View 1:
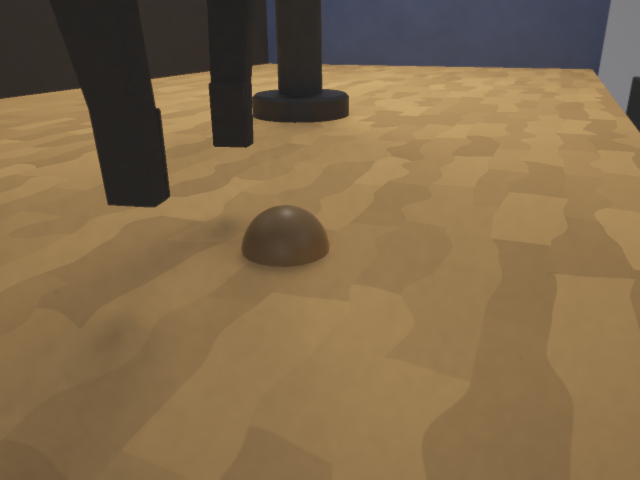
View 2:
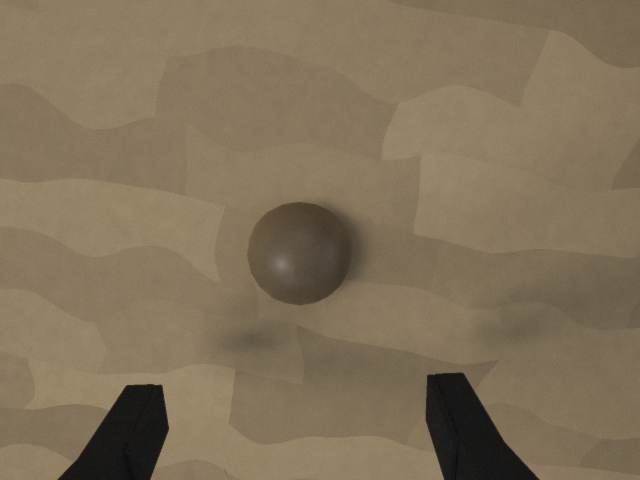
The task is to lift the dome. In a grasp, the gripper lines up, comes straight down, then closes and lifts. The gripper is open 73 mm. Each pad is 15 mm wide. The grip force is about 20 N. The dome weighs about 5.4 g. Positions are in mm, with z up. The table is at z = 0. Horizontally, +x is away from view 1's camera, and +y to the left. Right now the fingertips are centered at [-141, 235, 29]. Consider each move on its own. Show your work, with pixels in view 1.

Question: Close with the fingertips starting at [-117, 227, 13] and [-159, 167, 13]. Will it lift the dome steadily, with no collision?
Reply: Open fingertips: [230, 191] and [383, 224]
Their height above the table: 13 mm
Way in: clear.
The fingers overlap it by 3 mm from their tips.
They meet a corner or a slope.
That's too steep for friction to hold.
Answer: No

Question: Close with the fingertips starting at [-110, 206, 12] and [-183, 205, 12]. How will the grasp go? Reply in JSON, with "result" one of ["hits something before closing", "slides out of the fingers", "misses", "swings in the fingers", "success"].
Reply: Open fingertips: [280, 188] and [268, 253]
Their height above the table: 12 mm
Way in: clear.
The fingers overlap it by 4 mm from their tips.
They meet a corner or a slope.
That's too steep for friction to hold.
Answer: {"result": "slides out of the fingers"}
